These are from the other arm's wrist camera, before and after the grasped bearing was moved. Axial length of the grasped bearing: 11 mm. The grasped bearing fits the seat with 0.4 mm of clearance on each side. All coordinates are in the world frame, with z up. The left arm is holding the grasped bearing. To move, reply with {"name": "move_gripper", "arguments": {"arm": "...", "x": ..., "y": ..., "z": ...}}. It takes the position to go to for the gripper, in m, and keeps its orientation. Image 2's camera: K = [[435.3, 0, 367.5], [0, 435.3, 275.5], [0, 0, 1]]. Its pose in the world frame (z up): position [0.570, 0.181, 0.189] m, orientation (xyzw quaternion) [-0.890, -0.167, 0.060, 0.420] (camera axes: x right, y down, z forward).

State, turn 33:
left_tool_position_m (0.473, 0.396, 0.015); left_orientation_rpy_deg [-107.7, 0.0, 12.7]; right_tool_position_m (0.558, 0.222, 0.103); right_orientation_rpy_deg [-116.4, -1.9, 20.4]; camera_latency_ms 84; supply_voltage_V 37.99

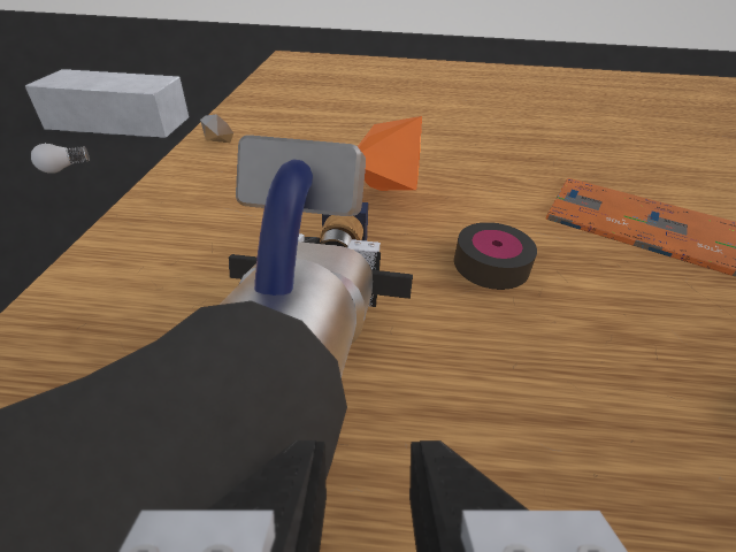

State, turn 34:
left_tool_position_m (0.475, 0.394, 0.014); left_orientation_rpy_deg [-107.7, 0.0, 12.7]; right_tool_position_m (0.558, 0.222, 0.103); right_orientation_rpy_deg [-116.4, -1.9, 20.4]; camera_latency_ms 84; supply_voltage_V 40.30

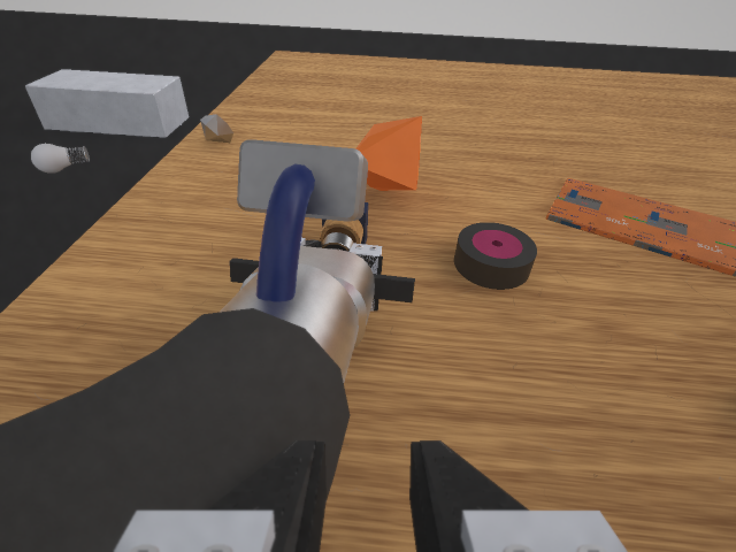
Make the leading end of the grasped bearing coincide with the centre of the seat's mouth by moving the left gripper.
{"name": "move_gripper", "arguments": {"arm": "left", "x": 0.474, "y": 0.400, "z": 0.014}}
